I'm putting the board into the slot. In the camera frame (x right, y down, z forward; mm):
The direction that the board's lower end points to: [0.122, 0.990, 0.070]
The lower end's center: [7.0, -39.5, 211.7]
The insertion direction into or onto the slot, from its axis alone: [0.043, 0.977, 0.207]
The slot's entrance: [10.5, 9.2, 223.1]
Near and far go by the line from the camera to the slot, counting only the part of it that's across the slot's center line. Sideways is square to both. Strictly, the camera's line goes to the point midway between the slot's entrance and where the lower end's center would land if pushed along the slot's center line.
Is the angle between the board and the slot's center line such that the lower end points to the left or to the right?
Right

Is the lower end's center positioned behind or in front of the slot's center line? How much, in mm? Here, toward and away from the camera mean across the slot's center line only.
In front, 1 mm

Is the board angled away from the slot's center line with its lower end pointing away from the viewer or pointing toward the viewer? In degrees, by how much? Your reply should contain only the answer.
Toward, 7.7 degrees

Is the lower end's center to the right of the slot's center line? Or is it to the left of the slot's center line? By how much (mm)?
Left, 1 mm
